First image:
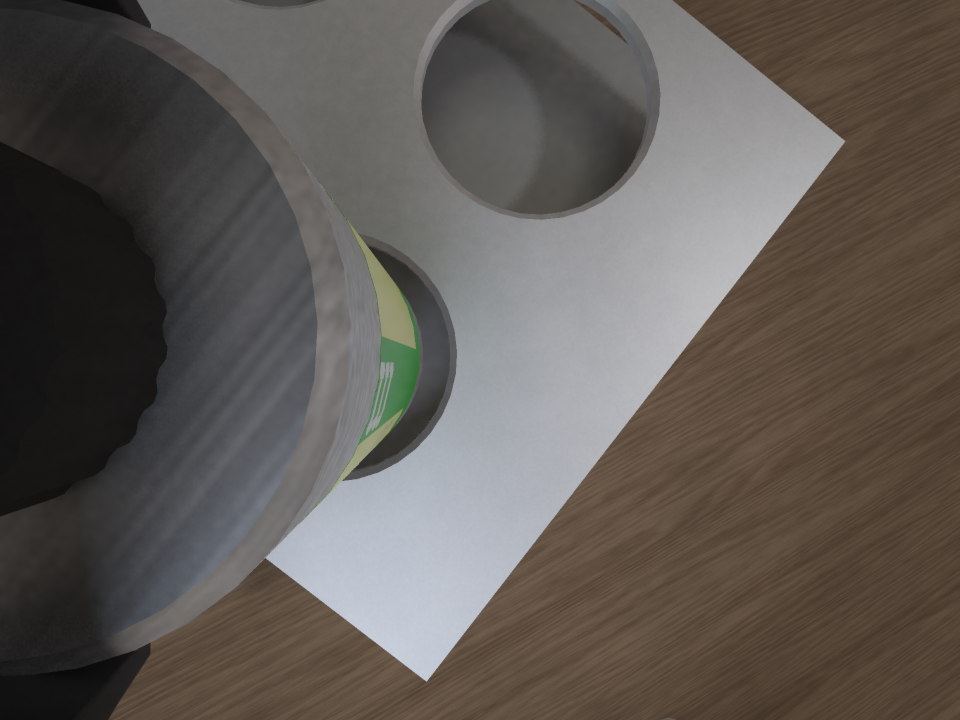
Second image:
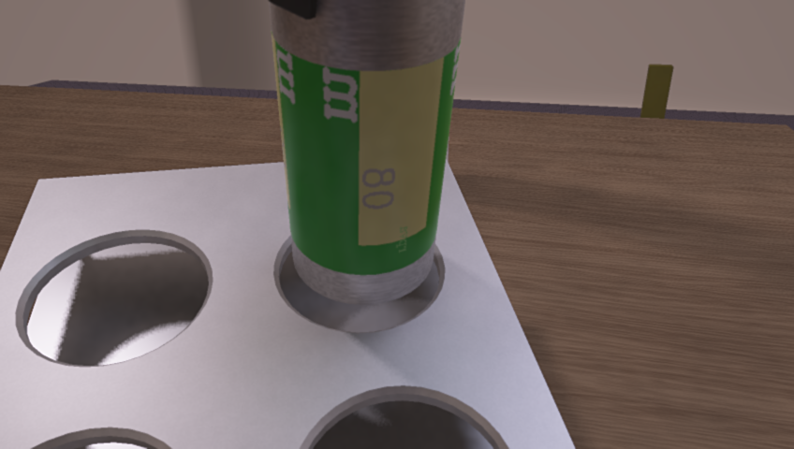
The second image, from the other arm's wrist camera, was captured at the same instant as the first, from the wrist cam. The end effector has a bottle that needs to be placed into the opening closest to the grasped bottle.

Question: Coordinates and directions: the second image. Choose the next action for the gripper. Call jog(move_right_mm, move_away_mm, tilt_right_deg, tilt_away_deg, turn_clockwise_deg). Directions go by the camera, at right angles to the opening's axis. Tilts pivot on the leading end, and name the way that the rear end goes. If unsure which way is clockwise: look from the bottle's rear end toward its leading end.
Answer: jog(-1.2, 1.2, 0, 0, 0)
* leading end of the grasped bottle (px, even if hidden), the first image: [318, 355]
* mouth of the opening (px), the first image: [331, 355]
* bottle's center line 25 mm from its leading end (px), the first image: [291, 353]
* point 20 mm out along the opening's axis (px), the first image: [312, 354]
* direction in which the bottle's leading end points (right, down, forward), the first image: [-0.04, 0.01, 1.00]
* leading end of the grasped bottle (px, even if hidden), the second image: [363, 255]
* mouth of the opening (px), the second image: [360, 265]
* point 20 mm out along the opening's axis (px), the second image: [360, 224]
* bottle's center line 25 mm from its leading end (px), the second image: [364, 201]
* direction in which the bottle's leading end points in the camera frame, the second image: [-0.05, 0.75, 0.66]
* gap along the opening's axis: 6 mm
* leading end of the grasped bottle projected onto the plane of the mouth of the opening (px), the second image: [363, 267]
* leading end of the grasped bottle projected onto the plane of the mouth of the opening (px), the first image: [324, 355]
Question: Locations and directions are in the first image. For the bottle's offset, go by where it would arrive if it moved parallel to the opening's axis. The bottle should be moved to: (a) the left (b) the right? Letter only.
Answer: b
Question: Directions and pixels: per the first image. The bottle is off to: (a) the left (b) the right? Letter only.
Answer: a
